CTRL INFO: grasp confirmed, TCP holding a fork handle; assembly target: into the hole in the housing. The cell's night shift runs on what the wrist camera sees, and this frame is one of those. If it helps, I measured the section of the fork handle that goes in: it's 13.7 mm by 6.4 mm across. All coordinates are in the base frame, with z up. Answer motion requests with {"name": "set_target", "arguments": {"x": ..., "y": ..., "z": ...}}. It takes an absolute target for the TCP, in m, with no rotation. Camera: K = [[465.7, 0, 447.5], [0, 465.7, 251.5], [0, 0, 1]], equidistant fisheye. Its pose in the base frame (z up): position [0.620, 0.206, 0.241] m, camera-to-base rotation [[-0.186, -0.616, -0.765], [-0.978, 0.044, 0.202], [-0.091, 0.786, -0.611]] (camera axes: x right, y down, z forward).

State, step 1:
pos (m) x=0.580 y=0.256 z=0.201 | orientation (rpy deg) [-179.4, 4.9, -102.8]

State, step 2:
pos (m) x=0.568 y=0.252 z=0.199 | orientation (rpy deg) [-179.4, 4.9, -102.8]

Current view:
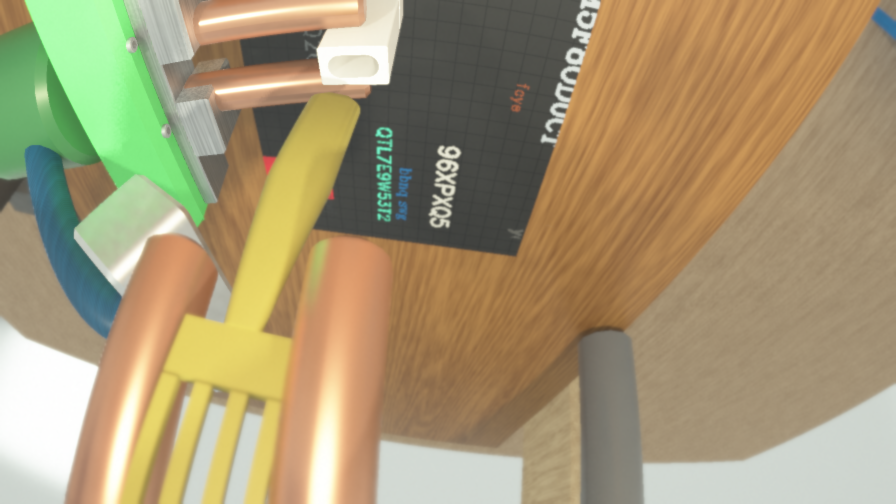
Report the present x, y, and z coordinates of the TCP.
x=0.568 y=0.252 z=0.199
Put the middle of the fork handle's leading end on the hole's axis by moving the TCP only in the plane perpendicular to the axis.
{"name": "set_target", "arguments": {"x": 0.569, "y": 0.250, "z": 0.199}}
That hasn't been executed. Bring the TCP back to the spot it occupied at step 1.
{"name": "set_target", "arguments": {"x": 0.580, "y": 0.256, "z": 0.201}}
